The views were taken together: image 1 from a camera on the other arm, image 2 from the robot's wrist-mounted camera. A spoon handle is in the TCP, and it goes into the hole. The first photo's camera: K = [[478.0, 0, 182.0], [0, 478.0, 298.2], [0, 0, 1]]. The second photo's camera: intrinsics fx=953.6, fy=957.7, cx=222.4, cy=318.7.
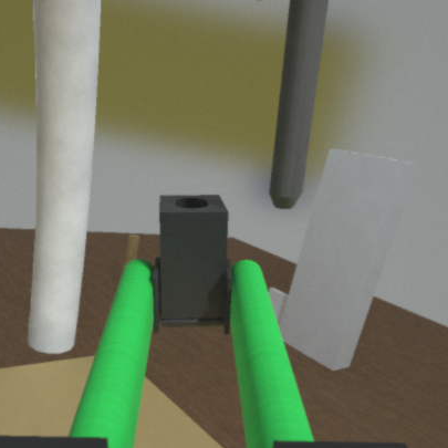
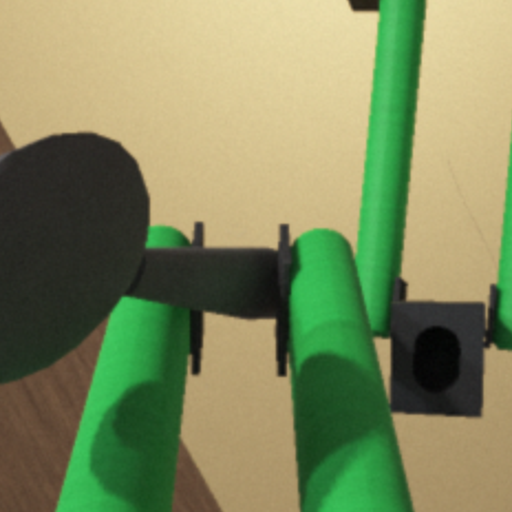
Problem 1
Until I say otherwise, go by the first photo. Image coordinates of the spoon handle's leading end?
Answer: [284, 206]

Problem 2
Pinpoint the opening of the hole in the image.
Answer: [191, 202]

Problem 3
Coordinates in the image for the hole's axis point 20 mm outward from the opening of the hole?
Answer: [192, 139]

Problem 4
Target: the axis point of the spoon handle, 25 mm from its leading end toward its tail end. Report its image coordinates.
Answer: [295, 117]

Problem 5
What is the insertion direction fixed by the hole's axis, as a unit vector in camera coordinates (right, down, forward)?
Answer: [0.00, 0.92, 0.40]

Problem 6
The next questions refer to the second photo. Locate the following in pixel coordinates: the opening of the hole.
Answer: [436, 359]

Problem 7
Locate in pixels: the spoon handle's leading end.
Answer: [321, 289]

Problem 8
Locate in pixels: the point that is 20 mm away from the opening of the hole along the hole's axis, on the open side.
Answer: [431, 366]

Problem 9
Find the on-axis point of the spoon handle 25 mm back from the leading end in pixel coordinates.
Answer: [297, 287]

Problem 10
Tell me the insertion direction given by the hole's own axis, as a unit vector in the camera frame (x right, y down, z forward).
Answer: [0.27, -0.03, 0.96]

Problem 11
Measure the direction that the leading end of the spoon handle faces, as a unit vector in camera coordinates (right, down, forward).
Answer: [0.30, -0.01, 0.95]

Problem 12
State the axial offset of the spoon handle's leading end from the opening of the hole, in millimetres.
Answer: 2

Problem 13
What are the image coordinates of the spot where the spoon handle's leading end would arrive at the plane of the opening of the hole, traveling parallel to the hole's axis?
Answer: [322, 289]

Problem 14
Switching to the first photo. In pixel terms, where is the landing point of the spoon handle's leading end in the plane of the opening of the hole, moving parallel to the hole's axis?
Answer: [283, 213]

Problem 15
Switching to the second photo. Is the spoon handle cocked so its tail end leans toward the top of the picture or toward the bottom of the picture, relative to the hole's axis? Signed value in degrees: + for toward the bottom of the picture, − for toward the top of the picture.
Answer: -1

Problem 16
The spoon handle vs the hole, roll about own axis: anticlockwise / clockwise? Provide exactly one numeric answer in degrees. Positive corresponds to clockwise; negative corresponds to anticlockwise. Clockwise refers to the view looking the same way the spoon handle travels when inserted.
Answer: 27

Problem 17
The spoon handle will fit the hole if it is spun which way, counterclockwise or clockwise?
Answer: counterclockwise

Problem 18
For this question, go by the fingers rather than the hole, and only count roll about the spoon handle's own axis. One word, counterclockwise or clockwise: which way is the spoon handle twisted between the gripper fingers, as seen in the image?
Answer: clockwise

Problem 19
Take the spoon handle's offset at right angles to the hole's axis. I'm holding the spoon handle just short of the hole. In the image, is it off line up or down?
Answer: up

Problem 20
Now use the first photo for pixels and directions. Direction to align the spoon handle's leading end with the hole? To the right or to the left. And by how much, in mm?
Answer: 29 mm left

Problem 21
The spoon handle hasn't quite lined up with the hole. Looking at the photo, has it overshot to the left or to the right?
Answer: It has overshot to the right.

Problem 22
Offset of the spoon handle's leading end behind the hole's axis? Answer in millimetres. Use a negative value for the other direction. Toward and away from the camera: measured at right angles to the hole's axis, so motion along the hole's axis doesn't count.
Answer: -11
